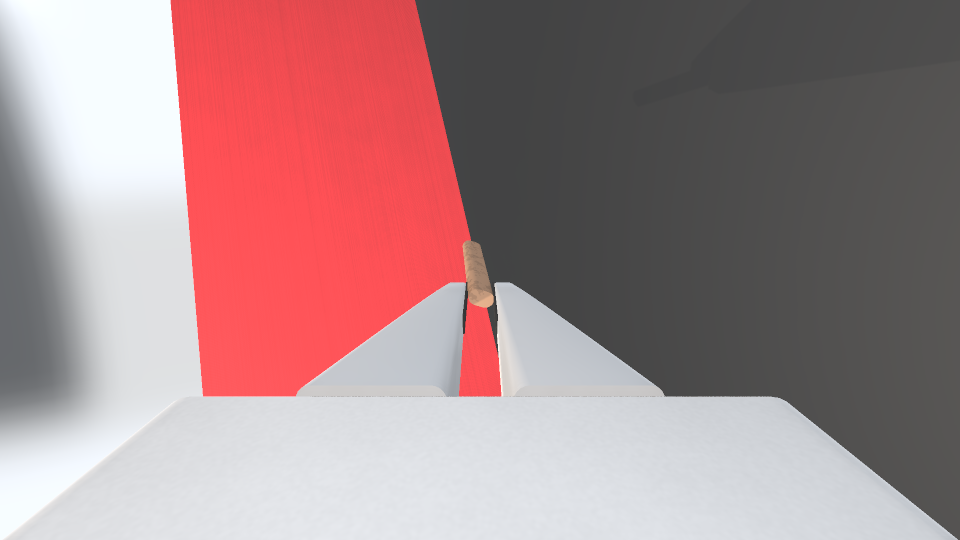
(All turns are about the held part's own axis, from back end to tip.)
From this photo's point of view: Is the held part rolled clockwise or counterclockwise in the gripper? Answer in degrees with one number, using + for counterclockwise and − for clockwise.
-20
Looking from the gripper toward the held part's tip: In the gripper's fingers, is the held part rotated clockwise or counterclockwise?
clockwise
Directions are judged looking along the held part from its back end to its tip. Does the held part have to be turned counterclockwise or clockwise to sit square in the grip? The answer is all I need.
counterclockwise
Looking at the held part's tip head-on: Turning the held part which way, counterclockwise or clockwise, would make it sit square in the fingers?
clockwise
